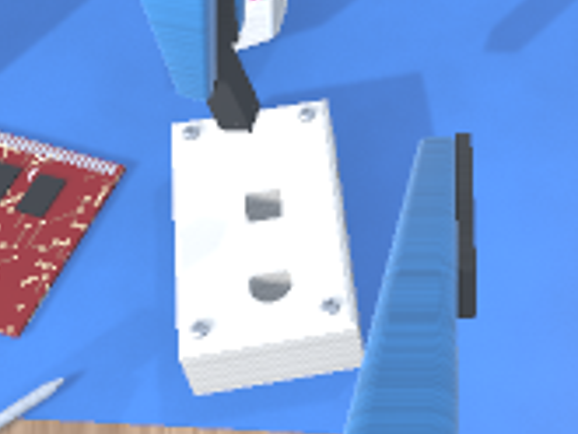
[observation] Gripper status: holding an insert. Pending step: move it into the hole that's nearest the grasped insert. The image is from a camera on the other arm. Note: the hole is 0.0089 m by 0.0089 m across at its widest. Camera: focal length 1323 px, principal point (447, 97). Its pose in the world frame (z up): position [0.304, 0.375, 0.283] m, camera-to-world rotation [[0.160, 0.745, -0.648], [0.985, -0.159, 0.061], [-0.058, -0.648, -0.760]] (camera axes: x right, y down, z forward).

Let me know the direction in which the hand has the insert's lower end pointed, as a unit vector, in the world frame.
[0.00, 0.12, -0.99]

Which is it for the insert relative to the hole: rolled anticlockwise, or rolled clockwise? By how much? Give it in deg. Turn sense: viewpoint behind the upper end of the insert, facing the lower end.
Unclear from this view: somewhere between 40° clockwise and 7° clockwise. A closer look or another angle would help.

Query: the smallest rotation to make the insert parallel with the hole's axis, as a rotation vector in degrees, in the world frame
[-7, 0, 0]

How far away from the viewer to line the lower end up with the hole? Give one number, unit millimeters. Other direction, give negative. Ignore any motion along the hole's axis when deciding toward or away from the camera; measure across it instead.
-5.7

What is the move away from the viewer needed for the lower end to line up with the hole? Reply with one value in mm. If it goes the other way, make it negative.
-5.7

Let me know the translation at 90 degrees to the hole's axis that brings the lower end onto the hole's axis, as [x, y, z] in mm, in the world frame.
[5.7, 0.4, 0.0]

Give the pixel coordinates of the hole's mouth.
(263, 205)

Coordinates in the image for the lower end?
(240, 117)

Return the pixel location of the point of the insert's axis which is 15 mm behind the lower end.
(221, 77)

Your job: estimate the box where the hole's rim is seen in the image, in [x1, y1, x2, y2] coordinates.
[244, 188, 282, 223]

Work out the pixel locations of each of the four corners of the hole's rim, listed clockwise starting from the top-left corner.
(244, 194), (280, 188), (282, 217), (246, 223)

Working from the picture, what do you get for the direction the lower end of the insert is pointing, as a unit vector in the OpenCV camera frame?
[0.18, 0.62, 0.76]

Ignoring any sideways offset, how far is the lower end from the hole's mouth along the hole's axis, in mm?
27.5 mm

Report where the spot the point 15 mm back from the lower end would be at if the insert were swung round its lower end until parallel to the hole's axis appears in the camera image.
(229, 75)

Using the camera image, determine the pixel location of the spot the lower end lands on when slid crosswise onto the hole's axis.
(244, 136)

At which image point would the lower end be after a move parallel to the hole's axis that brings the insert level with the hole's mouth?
(260, 187)

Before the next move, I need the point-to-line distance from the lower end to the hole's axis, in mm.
5.7 mm
